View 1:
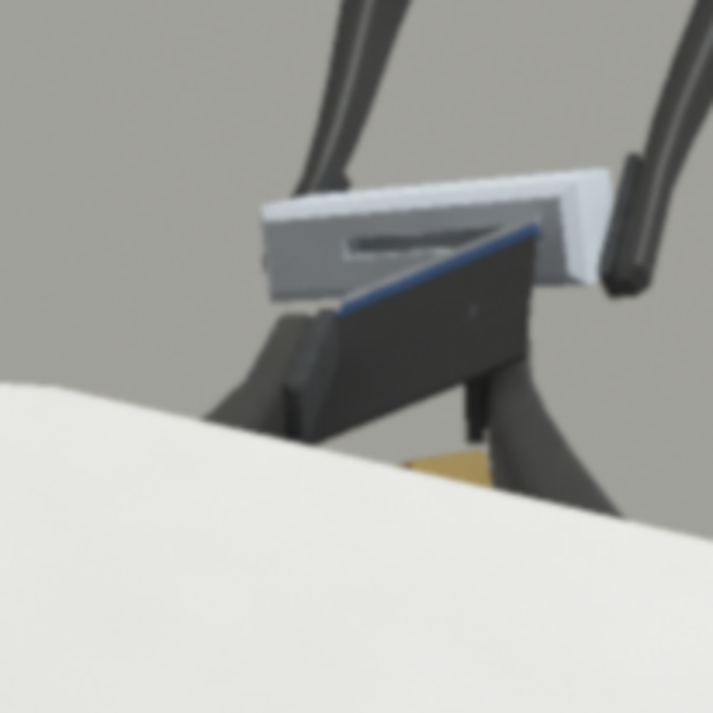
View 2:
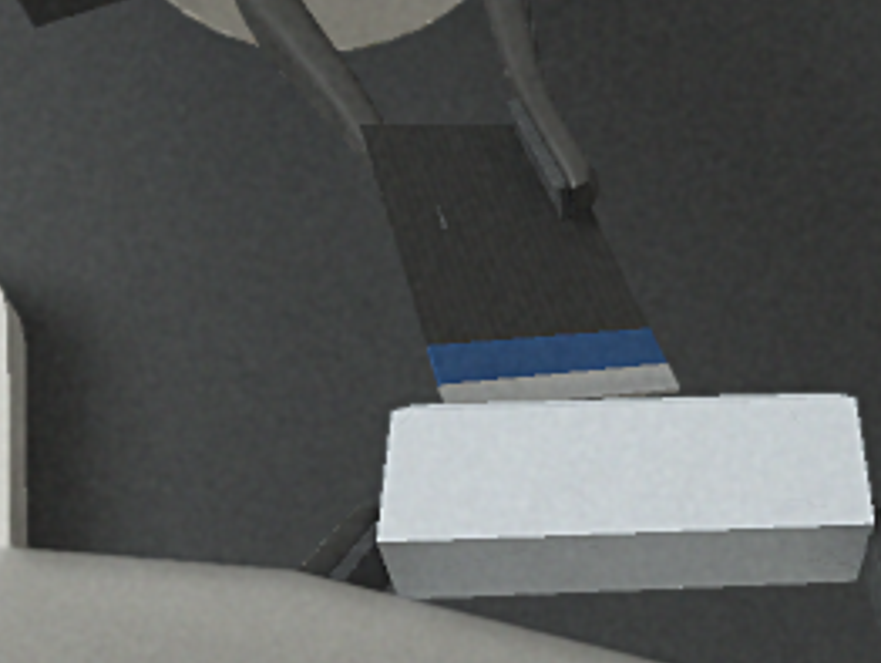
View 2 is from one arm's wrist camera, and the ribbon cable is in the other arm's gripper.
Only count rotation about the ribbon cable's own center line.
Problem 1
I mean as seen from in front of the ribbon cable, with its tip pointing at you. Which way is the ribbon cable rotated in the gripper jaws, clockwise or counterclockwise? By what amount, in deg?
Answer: clockwise, 23°
